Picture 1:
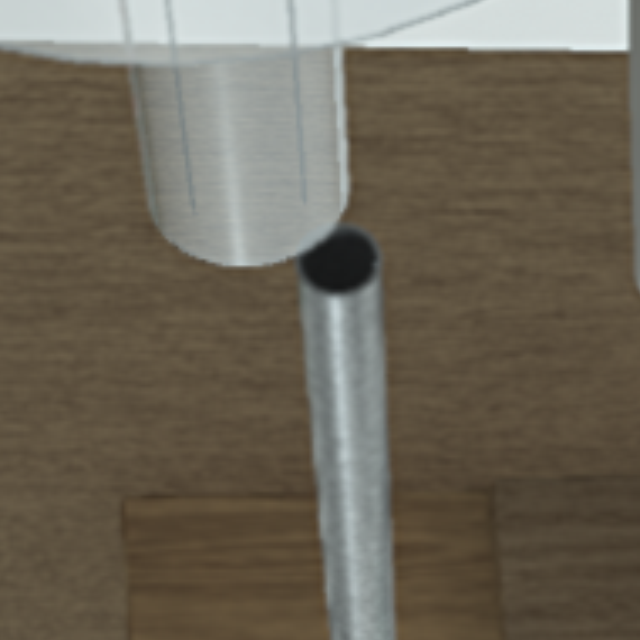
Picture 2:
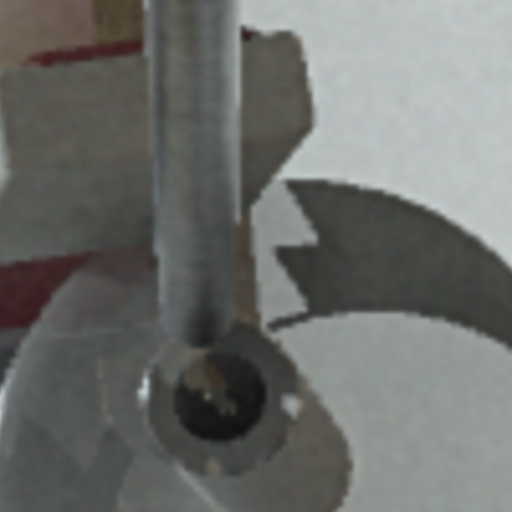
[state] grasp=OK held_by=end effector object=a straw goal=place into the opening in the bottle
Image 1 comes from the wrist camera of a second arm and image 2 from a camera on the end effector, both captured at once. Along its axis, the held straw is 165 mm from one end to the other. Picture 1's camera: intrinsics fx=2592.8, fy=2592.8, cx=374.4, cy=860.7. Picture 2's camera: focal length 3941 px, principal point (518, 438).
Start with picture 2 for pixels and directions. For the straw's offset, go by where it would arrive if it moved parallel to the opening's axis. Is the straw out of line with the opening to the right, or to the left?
left

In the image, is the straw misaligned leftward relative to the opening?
Yes

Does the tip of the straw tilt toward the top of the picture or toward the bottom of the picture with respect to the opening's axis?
down

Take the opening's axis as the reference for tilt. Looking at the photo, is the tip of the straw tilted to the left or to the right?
To the left.

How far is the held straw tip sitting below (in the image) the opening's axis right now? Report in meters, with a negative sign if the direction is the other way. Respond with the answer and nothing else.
-0.005

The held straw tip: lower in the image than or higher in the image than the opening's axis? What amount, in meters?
0.005 m higher
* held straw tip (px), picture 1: (338, 259)
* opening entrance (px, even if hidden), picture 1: (248, 194)
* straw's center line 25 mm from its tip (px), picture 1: (350, 447)
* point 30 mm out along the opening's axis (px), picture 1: (277, 490)
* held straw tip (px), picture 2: (197, 311)
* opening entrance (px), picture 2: (219, 396)
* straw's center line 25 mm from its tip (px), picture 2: (196, 223)
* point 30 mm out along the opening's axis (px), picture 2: (149, 312)
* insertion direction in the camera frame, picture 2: [0.09, 0.19, 0.98]
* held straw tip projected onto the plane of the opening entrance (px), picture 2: (211, 330)
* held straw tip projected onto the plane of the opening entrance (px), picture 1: (334, 188)

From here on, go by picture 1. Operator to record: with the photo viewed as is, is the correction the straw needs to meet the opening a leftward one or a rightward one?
Leftward
